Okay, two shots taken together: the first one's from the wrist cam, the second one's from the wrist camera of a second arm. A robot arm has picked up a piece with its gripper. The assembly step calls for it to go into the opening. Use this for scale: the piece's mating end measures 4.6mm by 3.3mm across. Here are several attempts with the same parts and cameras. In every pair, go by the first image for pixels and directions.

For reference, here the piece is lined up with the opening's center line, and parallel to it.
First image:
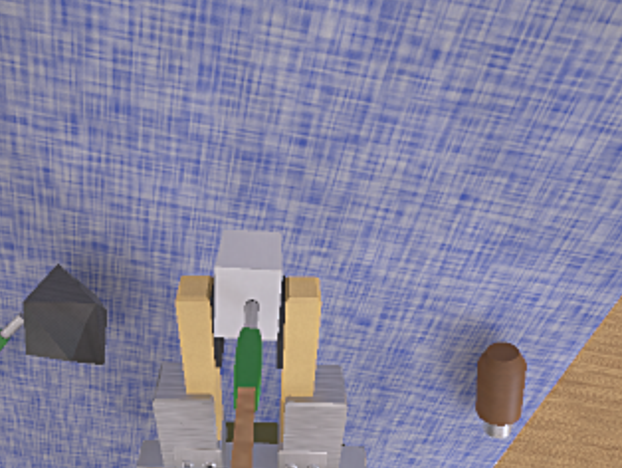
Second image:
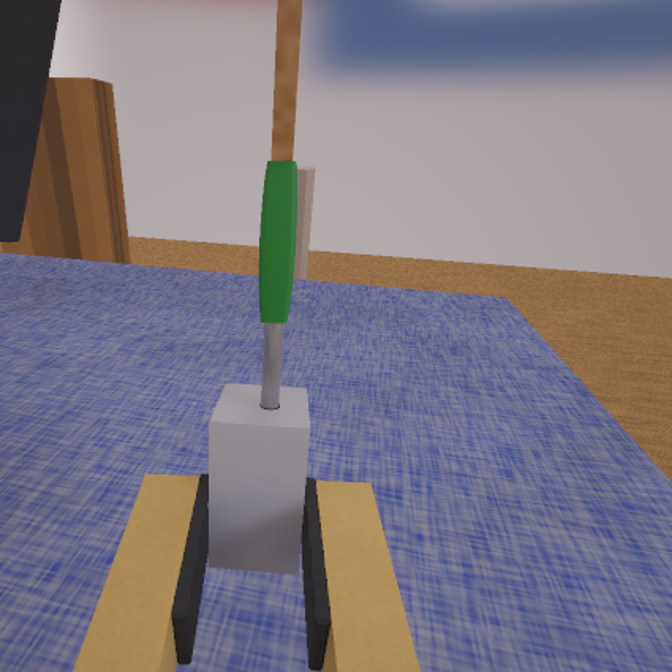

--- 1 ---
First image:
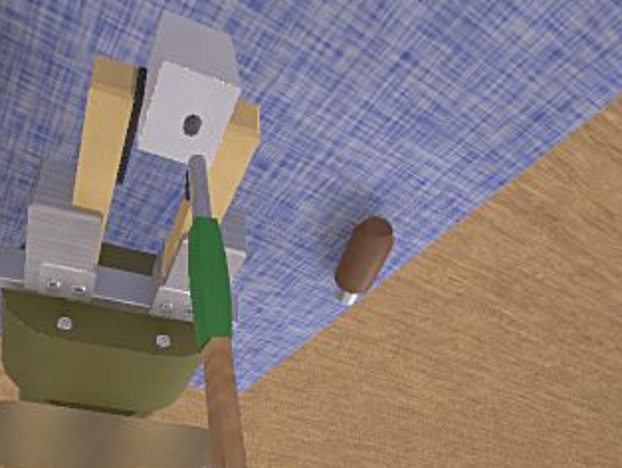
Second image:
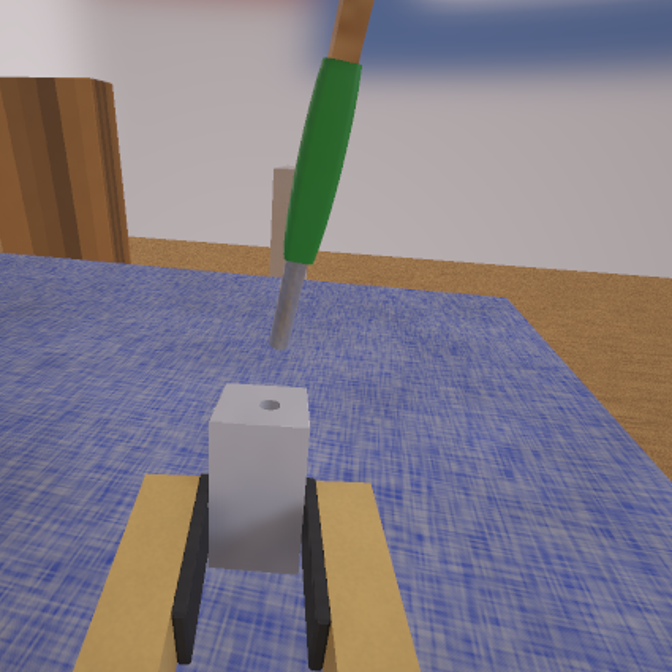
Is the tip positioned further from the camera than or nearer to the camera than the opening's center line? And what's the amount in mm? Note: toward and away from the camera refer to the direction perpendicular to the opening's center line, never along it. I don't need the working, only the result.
1.7 mm further
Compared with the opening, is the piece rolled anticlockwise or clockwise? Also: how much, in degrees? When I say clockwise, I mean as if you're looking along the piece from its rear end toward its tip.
4 deg anticlockwise
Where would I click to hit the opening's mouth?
[192, 125]
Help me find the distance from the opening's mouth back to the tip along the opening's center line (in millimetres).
12.1
